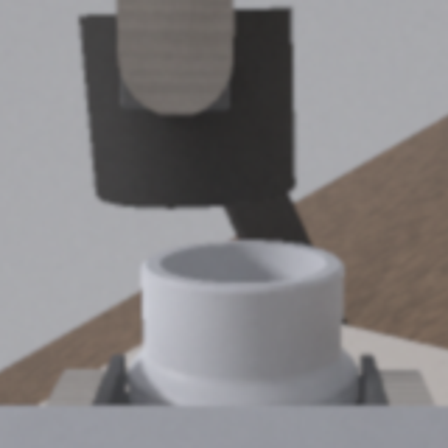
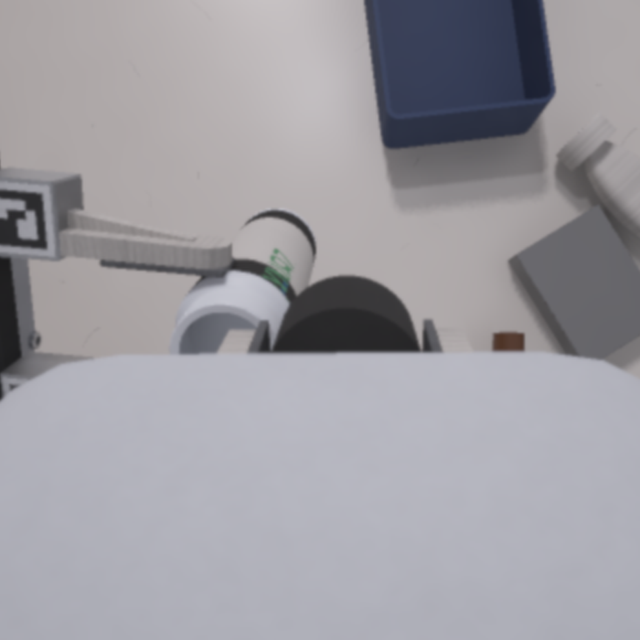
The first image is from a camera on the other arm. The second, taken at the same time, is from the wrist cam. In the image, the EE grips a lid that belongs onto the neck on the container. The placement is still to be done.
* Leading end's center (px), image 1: (196, 190)
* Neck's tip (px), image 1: (242, 261)
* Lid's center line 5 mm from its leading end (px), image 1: (194, 153)
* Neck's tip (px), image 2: (224, 355)
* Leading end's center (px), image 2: (347, 341)
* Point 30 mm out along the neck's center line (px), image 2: (190, 424)
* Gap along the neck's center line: 3.9 mm
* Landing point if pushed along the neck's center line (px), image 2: (347, 334)
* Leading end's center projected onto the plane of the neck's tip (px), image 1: (196, 218)

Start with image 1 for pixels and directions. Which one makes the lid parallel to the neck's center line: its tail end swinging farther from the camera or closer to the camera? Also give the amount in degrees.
0°

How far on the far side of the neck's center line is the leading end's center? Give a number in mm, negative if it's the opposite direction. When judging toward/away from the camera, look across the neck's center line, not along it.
25.7
